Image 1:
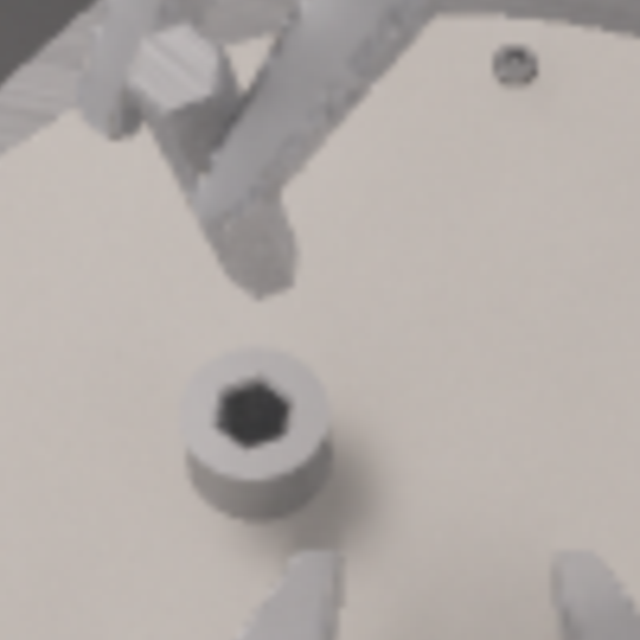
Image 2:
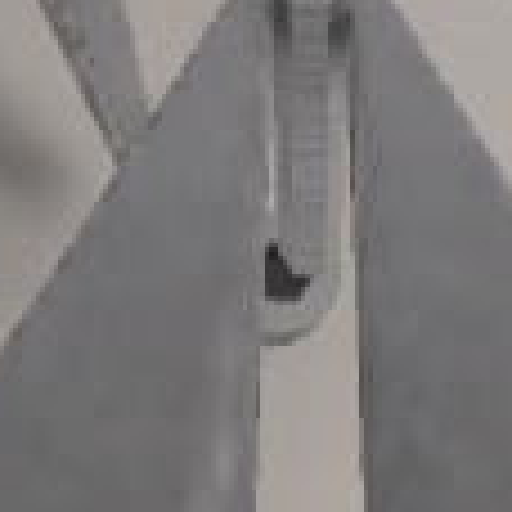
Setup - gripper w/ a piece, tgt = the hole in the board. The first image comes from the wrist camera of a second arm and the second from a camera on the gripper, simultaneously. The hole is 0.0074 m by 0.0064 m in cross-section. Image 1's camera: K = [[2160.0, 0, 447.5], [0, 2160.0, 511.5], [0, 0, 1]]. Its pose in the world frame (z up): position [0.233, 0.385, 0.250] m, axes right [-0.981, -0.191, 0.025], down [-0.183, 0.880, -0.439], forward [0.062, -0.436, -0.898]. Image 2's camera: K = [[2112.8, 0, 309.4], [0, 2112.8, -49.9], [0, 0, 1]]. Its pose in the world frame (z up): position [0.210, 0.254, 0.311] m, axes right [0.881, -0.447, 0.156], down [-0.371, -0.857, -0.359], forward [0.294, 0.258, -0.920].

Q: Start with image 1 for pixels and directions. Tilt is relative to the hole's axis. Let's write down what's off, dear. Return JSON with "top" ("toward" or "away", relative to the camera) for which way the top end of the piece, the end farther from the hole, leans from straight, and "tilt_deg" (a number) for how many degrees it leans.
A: {"top": "toward", "tilt_deg": 18}

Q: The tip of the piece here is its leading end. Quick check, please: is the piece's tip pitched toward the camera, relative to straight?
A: No

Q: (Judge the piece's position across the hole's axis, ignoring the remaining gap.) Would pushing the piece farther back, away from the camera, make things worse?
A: Yes

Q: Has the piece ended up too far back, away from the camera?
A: Yes

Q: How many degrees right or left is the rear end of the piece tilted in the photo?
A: 5° left.

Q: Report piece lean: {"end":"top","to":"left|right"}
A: {"end":"top","to":"left"}

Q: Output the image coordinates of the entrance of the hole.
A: (254, 412)

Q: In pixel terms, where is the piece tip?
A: (263, 265)

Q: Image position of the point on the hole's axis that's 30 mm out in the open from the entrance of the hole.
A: (234, 243)

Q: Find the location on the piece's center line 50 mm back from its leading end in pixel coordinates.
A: (178, 73)

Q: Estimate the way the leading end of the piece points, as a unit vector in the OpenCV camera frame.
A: [0.03, 0.14, 0.99]

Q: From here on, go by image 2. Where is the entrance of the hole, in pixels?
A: (281, 271)

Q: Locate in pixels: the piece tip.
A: (309, 253)

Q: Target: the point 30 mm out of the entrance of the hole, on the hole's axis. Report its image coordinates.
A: (321, 209)

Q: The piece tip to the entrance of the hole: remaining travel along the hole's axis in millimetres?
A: 22.8 mm

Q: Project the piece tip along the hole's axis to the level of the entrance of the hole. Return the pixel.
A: (280, 297)

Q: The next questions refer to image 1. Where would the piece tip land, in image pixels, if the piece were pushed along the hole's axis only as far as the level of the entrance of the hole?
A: (275, 390)
